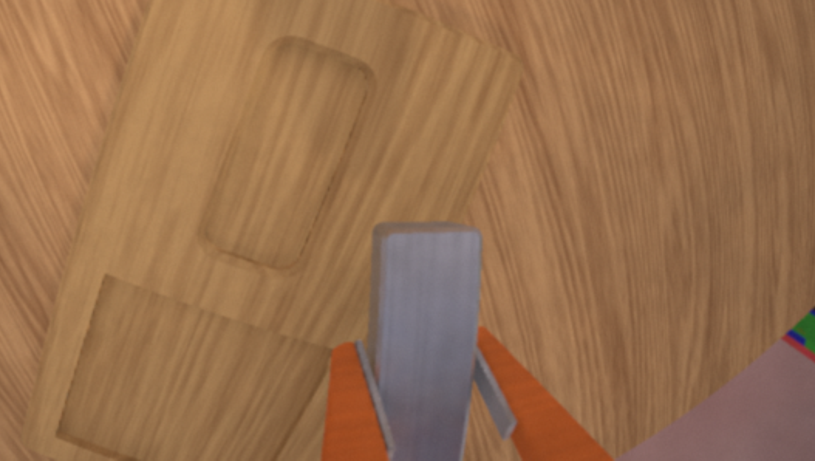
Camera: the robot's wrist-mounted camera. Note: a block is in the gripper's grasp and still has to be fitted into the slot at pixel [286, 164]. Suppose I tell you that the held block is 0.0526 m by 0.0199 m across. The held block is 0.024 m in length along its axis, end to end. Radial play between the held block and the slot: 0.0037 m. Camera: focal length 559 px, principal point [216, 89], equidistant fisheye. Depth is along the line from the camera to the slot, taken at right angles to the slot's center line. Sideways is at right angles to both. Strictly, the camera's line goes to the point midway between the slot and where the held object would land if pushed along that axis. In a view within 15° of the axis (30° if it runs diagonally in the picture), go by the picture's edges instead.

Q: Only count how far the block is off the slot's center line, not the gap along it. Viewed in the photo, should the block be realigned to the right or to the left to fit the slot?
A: Left
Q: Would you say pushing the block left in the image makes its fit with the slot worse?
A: No
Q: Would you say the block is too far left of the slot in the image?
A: No
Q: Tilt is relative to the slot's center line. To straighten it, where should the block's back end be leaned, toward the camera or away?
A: It should be leaned away from the camera.
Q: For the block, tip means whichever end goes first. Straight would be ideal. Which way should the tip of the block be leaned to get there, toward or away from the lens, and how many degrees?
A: Toward the lens, 19.0°
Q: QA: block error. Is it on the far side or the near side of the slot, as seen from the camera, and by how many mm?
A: Far side, 41.8 mm
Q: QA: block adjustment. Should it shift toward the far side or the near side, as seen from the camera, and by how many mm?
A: Near side, 41.8 mm
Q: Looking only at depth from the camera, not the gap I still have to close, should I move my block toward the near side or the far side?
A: Toward the near side.
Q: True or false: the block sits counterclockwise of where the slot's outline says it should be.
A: True.
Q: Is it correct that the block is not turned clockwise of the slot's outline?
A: Yes
